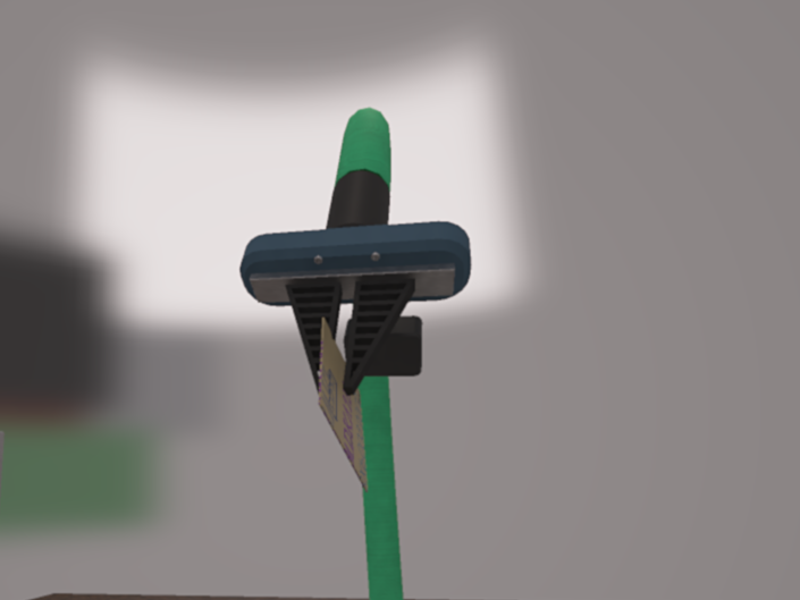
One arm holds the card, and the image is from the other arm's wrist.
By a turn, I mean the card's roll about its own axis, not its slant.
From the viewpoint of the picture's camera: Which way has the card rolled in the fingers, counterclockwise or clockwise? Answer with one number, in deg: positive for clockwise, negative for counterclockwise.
-18

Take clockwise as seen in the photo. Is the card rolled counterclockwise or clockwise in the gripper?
counterclockwise
